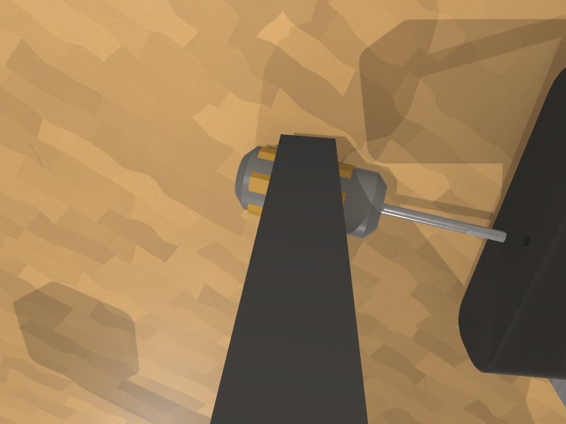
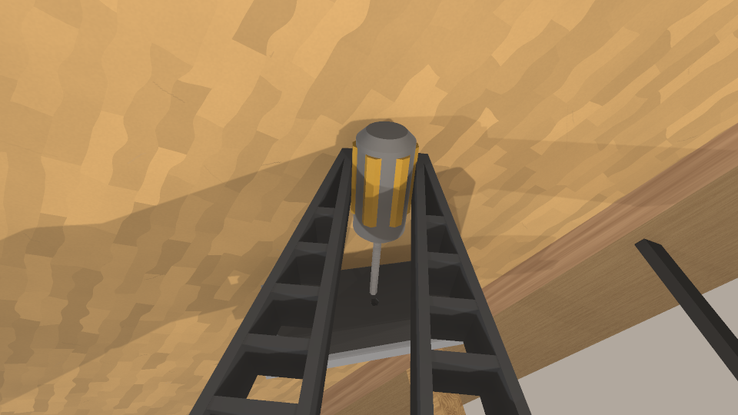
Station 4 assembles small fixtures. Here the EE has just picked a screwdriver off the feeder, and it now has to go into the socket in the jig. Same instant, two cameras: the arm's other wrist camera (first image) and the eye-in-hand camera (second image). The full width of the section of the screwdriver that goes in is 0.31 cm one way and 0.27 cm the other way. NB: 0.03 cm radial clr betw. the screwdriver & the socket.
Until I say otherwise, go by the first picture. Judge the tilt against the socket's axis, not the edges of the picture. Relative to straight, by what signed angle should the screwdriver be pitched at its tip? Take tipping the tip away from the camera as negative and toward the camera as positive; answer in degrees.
-12°
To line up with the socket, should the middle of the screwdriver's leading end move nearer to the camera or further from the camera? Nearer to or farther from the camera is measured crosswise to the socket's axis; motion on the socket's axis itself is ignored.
nearer
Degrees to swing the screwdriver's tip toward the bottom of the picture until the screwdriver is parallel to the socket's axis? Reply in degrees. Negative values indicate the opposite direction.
-8
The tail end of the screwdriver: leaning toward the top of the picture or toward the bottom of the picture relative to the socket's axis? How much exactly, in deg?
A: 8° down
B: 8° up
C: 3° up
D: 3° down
B
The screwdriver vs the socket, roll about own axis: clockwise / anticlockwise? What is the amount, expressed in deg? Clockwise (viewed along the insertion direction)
Can't tell exactly from this view: somewhere between 46° clockwise and 12° clockwise. A closer look or another angle would help.
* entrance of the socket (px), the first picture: [526, 240]
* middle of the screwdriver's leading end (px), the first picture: [504, 237]
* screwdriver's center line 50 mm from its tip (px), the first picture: [323, 194]
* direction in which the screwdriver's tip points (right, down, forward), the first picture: [0.96, 0.23, -0.16]
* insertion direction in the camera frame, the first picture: [0.99, 0.10, 0.05]
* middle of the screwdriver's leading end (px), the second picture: [373, 292]
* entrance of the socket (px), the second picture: [374, 302]
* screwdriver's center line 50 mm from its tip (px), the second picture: [381, 194]
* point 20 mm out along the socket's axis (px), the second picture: [380, 278]
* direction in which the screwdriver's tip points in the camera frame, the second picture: [-0.05, 0.82, 0.57]
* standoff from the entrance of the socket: 4.7 mm
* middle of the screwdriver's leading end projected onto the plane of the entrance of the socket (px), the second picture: [372, 297]
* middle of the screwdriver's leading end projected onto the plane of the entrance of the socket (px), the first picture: [521, 238]
